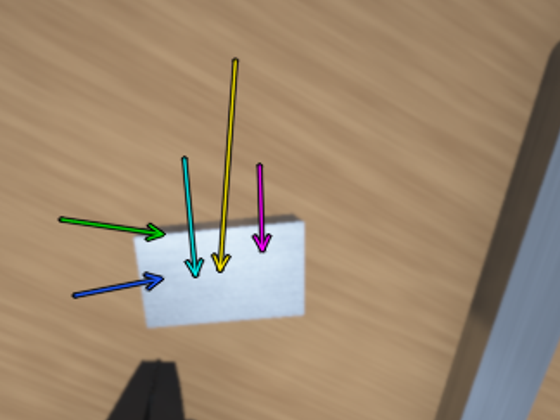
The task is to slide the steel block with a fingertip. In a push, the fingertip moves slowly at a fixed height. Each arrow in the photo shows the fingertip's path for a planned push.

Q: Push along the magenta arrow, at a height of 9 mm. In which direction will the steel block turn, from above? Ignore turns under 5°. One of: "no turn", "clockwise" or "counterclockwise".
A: clockwise
